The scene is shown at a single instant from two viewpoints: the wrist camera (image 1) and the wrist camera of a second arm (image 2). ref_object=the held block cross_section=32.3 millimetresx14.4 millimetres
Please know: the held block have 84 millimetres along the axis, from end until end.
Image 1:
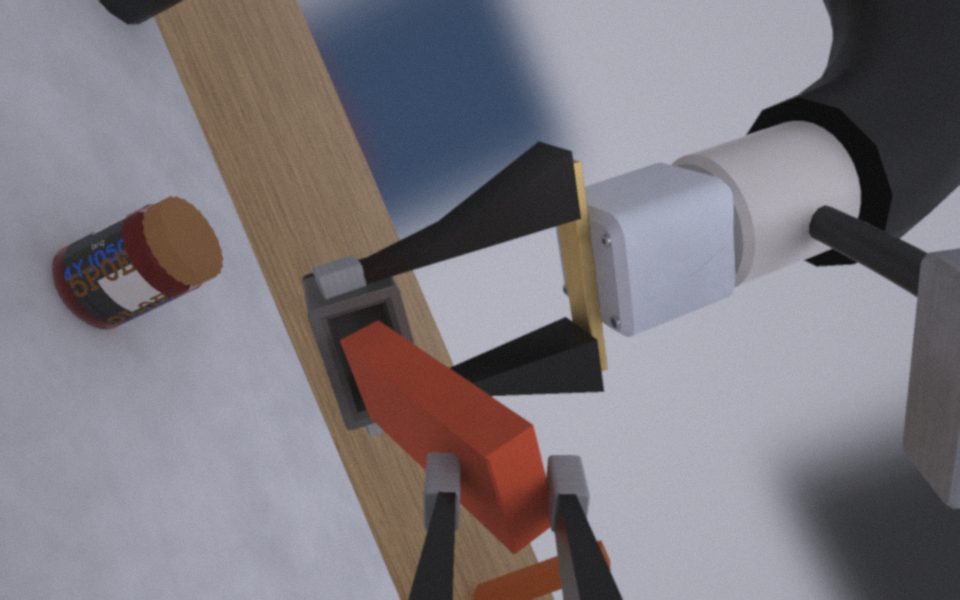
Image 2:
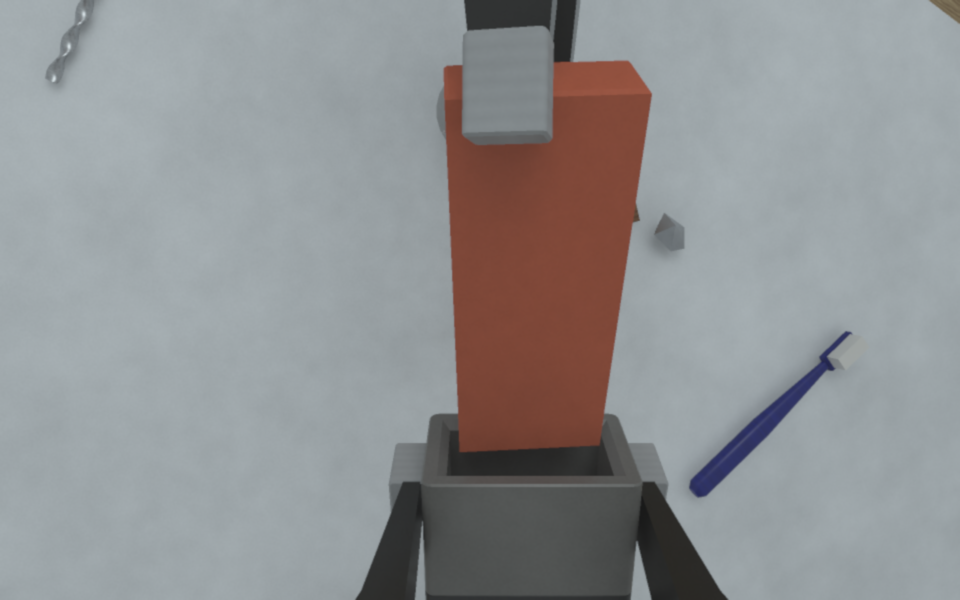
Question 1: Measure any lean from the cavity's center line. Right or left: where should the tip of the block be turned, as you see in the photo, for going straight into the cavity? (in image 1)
right

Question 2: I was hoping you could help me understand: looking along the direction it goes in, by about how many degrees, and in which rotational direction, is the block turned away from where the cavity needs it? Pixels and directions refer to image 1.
3.0° counterclockwise

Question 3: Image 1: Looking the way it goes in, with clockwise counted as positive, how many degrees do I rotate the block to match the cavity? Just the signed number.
+3.0

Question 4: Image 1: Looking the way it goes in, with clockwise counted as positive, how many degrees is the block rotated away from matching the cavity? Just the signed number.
-3.0

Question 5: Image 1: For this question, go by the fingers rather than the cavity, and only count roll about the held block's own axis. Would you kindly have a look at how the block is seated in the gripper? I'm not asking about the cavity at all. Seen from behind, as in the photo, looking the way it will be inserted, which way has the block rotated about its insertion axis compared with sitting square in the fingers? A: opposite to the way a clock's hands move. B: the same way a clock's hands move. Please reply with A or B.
A

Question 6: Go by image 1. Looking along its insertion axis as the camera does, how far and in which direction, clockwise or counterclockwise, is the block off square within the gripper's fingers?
It's 18.1° counterclockwise off square in the fingers.

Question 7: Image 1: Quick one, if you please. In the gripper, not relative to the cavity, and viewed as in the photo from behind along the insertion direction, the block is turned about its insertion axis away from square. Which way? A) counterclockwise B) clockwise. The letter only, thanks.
A
